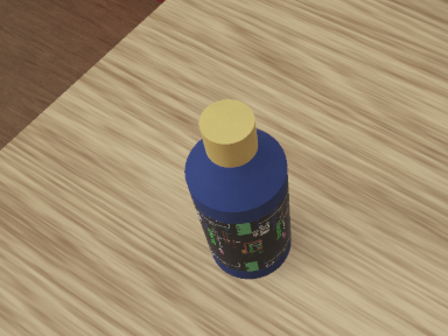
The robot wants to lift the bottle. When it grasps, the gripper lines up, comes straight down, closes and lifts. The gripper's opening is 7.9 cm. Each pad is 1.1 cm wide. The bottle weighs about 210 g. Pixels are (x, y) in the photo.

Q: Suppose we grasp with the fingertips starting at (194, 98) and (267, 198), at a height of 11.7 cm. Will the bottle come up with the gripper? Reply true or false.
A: true
